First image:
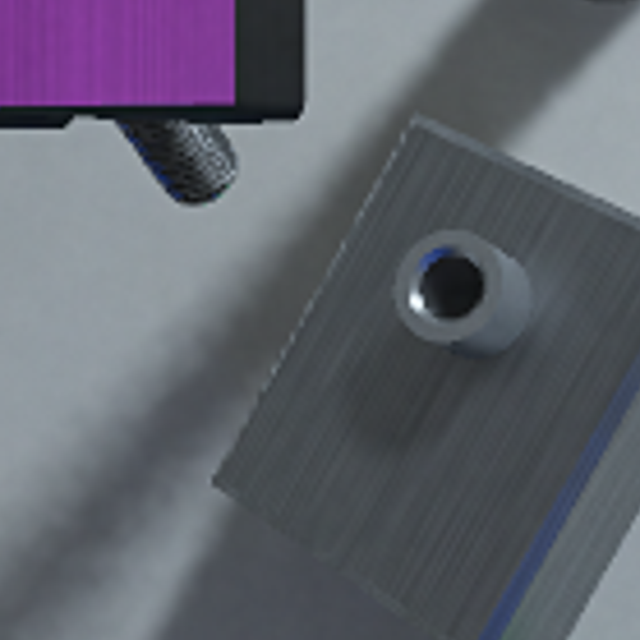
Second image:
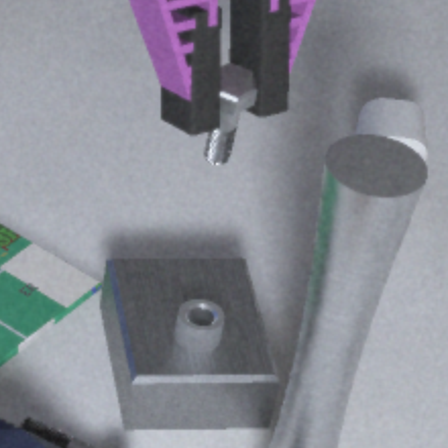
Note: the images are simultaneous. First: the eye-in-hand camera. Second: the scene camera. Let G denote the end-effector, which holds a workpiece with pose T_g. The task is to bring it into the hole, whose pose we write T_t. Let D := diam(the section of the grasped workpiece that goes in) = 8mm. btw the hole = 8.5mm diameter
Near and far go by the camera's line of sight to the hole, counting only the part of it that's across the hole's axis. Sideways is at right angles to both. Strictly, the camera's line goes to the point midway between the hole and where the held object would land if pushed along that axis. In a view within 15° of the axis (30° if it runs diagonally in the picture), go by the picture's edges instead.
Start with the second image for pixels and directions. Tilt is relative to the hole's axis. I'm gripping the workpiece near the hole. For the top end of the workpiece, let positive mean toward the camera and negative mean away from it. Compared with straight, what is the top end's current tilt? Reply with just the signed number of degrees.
16

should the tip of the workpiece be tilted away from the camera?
no

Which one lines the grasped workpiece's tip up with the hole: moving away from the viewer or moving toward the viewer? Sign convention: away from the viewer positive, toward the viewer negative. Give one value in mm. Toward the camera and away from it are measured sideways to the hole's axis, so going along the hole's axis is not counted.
-1
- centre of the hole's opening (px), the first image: x=447, y=285
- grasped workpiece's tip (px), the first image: x=201, y=172
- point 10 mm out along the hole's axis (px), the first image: x=413, y=265
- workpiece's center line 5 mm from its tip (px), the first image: x=183, y=146
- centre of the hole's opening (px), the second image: x=201, y=314
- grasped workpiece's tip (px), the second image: x=216, y=155
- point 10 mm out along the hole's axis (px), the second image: x=206, y=291
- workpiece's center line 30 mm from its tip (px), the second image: x=231, y=92
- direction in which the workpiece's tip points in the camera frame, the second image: [0.03, 0.53, 0.85]
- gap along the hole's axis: 62 mm
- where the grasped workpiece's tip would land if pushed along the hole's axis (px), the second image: x=187, y=309
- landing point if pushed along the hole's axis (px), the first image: x=462, y=317

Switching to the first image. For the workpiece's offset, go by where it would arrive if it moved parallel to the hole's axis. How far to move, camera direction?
4 mm away from the camera.

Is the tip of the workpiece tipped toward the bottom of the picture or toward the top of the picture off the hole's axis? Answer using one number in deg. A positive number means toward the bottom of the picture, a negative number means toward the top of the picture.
16

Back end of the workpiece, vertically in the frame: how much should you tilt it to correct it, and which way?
16°, down
